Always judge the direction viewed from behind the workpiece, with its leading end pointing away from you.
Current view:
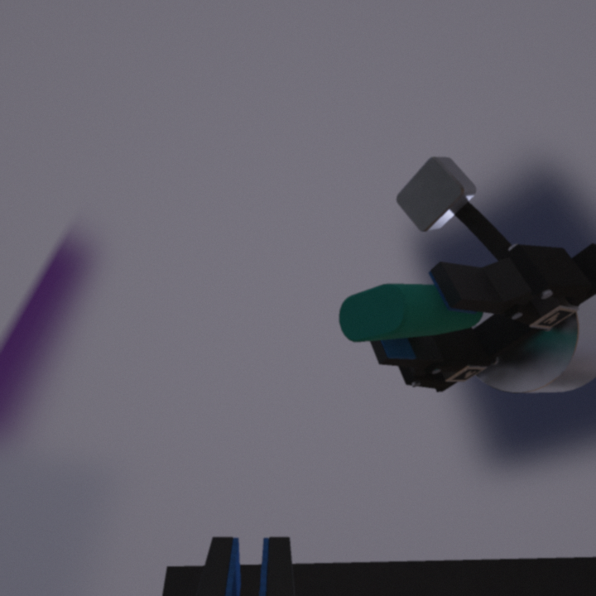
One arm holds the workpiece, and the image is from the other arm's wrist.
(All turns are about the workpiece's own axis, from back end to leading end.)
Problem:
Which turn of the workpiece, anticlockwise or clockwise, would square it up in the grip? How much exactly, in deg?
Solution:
Clockwise, 22.1 degrees
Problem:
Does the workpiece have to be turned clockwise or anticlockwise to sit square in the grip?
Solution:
Clockwise
